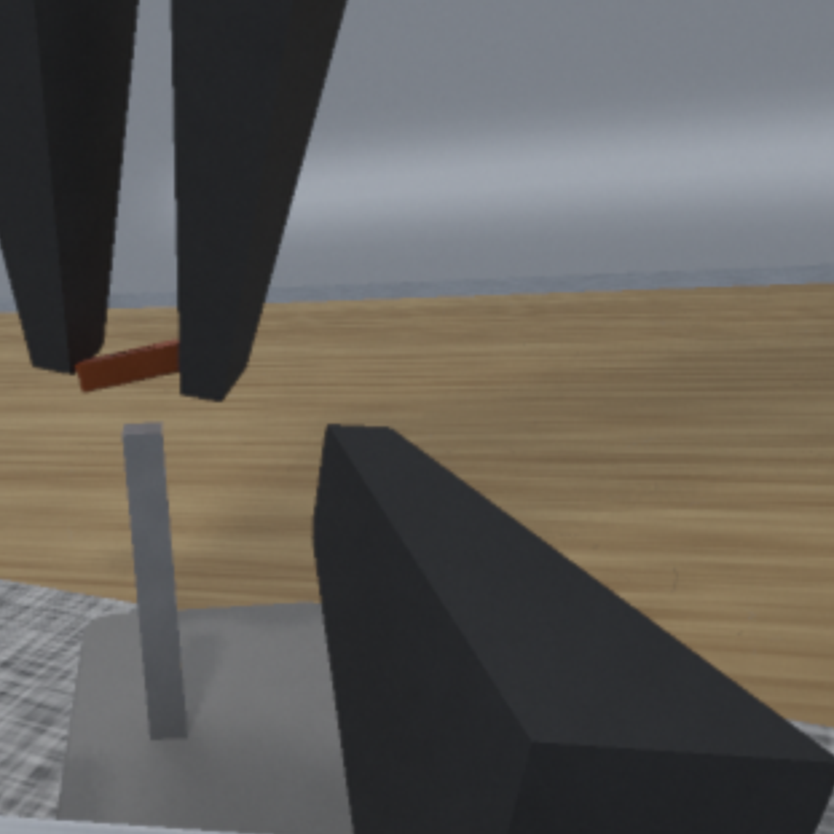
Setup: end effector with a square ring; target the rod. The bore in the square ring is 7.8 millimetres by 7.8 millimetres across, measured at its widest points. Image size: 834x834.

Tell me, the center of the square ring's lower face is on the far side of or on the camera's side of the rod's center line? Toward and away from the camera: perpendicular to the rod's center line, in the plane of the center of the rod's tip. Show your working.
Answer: Bottom at [138, 377], rod at [142, 428]
Gap along the axis ≈ 4.8 mm
Pushed straight on, it lands at [141, 405]
Its miss has a component of 22.6 px away from the camera
Scale that way ≈ 1.64 px/mm
Offset = 22.6 / 1.64 = 13.8 mm
=> Far side
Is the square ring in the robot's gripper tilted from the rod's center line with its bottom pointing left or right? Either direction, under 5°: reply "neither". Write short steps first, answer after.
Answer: Bottom at [138, 377]
10 mm back along its center line: [125, 318]
If it were straight, that would be at [133, 318]
The difference has a component of 8.0 px left
At about 6.08 px/mm, that's 8.0 / 6.08 = 1.3 mm
Its top leans asin(1.3 / 10) = 7° that way, so its bottom points right
=> Right
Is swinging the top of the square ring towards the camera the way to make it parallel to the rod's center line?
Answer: Yes
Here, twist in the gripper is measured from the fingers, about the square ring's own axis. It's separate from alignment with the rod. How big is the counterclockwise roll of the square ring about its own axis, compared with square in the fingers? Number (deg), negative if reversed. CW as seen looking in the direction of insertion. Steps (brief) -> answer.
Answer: Across its bottom, its midline runs from [86, 389] to [191, 366]
Square in the fingers, that would run from [90, 387] to [188, 367]
So it's rolled about 17° counterclockwise
=> 17
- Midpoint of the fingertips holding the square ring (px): [139, 372]
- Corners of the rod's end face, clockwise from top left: [123, 424], [161, 421], [162, 432], [122, 435]
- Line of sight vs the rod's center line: 74°
